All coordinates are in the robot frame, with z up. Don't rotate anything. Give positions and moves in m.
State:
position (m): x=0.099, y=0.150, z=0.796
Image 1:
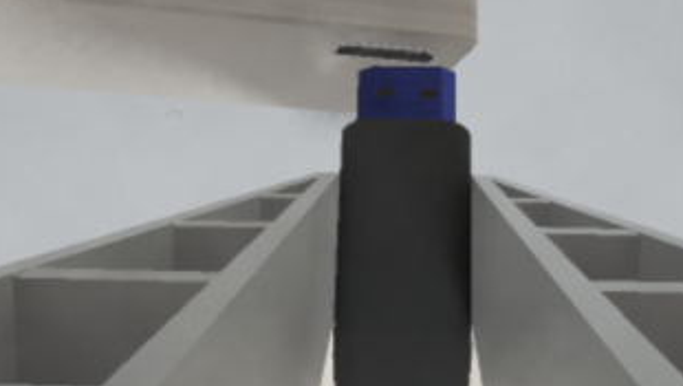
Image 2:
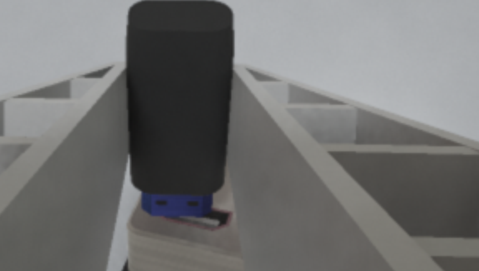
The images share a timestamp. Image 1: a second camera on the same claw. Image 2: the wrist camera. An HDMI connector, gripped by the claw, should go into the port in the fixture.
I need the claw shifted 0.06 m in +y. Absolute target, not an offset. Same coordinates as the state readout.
x=0.099, y=0.210, z=0.796
